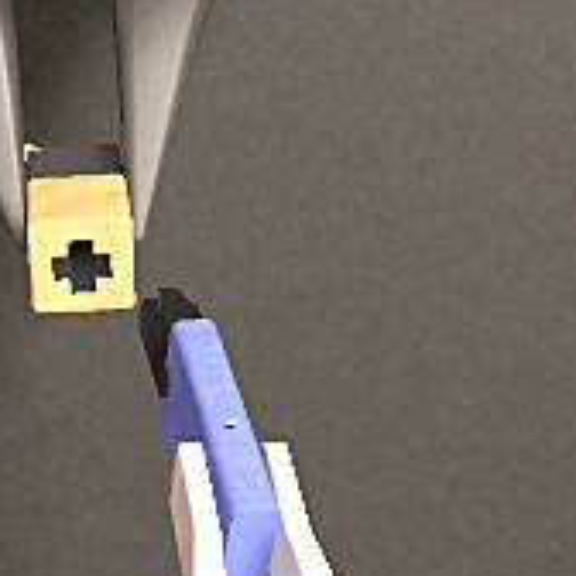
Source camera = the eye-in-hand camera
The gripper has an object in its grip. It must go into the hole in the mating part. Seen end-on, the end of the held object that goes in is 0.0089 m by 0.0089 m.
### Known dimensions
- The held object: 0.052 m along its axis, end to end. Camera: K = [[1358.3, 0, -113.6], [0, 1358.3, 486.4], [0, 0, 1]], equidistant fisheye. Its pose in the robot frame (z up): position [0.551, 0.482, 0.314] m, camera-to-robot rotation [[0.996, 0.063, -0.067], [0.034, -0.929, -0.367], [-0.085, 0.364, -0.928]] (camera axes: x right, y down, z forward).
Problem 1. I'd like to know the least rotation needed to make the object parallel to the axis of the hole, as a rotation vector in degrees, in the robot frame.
[-10, -8, -2]

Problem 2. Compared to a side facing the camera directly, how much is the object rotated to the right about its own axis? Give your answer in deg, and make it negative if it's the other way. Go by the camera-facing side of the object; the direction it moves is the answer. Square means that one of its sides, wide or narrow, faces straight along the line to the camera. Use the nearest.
20

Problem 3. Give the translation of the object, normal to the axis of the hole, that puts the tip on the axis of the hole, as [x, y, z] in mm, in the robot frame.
[-12.1, -1.1, -0.3]

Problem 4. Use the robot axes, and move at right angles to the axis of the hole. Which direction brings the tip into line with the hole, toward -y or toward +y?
-y

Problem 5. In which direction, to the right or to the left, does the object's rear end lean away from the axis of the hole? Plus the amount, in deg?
6° right

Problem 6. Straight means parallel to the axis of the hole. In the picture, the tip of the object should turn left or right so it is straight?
right

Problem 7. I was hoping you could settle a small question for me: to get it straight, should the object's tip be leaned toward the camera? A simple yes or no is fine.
No

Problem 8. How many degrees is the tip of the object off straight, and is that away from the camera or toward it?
12°, toward the camera

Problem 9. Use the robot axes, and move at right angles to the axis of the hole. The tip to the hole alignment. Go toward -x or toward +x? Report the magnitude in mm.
12 mm -x

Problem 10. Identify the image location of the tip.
(163, 303)

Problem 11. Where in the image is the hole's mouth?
(82, 267)

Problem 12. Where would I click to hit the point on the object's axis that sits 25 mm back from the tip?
(200, 416)

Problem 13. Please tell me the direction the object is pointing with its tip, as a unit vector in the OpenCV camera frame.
[-0.06, -0.73, 0.68]

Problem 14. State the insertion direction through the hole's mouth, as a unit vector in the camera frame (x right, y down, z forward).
[0.09, -0.60, 0.79]

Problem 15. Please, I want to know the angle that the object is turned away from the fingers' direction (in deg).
8

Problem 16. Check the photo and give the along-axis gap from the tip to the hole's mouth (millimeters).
12

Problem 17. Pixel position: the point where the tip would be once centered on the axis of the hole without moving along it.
(84, 304)

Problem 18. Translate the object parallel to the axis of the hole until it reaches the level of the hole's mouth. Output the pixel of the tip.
(157, 266)

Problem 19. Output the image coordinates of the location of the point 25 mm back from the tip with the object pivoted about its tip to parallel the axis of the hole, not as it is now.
(178, 391)
